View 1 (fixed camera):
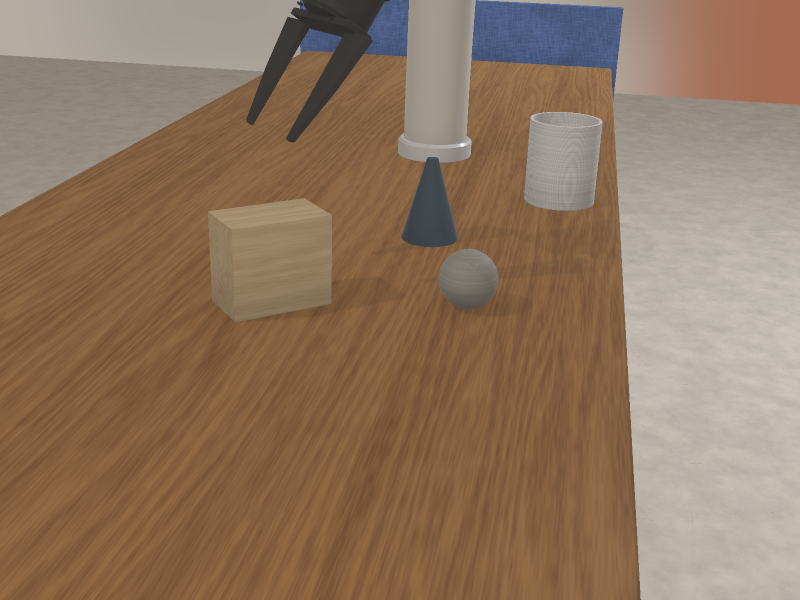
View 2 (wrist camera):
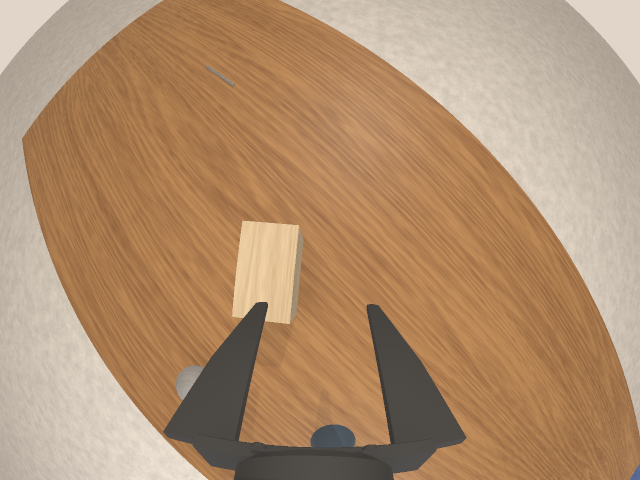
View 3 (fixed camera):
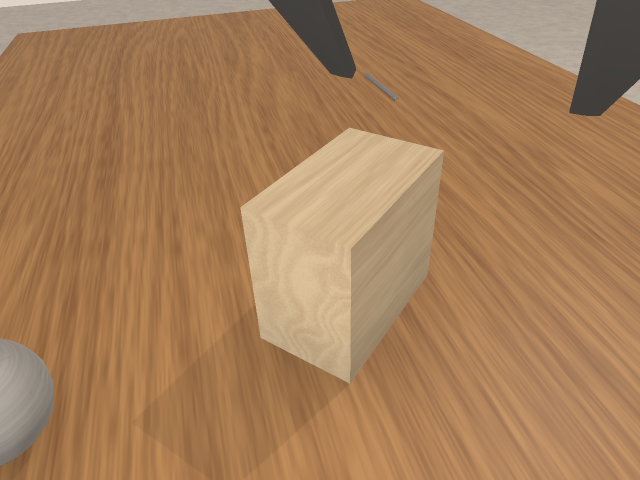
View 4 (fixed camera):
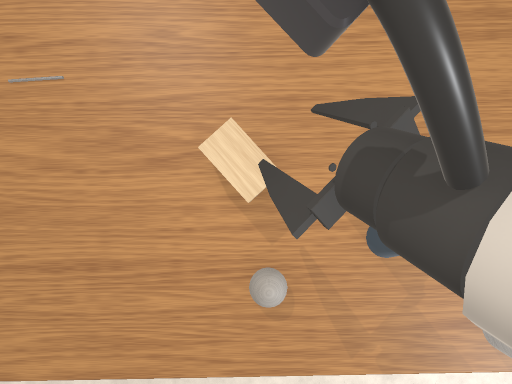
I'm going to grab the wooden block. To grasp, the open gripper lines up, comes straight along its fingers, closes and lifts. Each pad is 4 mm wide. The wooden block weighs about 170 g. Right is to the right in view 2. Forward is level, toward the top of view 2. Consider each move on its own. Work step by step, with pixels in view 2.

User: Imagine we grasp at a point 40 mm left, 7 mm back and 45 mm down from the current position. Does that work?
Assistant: Open fingertips: (229, 307) and (304, 311)
Their height above the table: 78 mm
Way in: clear.
Between the pads: nothing. They close 5 mm short of it.
Answer: No.

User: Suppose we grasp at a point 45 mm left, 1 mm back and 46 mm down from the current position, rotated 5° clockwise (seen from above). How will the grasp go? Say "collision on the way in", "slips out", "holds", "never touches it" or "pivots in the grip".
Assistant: Open fingertips: (224, 296) and (298, 306)
Their height above the table: 78 mm
Way in: clear.
Between the pads: nothing. They close 4 mm short of it.
Answer: never touches it

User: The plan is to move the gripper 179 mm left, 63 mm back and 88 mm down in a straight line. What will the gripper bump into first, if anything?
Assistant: Path of the gripper's tip: (317, 306) to (150, 348)
Height above the table: 124 mm to 36 mm
Nothing is in the way.
Answer: Nothing

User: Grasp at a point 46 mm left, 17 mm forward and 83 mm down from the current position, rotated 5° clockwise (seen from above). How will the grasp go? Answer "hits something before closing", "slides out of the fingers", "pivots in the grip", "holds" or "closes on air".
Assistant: Open fingertips: (236, 275) and (300, 283)
Their height above the table: 41 mm
Way in: clear.
The fingers overlap it by 41 mm from their tips.
Width at the pads: 47 mm
Once gripped, the pads press on it head-on.
Weight: about 170 g
Center of mass: (272, 273)
The pads can hold that.
Answer: holds

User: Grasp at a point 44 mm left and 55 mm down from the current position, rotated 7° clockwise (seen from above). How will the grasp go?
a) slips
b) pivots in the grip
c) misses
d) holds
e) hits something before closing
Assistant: Open fingertips: (228, 293) and (300, 305)
Their height above the table: 68 mm
Way in: clear.
The fingers overlap it by 7 mm from their tips.
Width at the pads: 48 mm
Once gripped, the pads press on it head-on.
Weight: about 170 g
Center of mass: (272, 273)
The pads can hold that.
Answer: d
